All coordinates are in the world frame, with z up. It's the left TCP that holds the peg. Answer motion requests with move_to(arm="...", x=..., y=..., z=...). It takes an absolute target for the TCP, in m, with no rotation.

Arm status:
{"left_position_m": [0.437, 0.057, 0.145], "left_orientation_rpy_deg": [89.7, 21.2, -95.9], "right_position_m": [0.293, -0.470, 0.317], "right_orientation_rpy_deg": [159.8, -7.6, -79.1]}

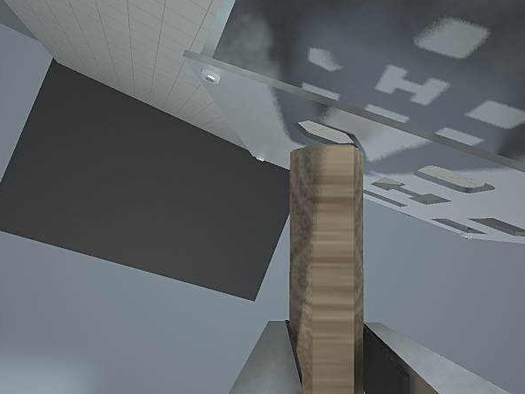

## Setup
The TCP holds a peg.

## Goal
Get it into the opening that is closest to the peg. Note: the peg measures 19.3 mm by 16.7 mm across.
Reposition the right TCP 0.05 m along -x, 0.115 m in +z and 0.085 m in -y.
move_to(arm="right", x=0.243, y=-0.555, z=0.432)

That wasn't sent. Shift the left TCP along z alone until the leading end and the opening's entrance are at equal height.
move_to(arm="left", x=0.437, y=0.057, z=0.141)

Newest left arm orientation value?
[89.7, 21.2, -95.9]
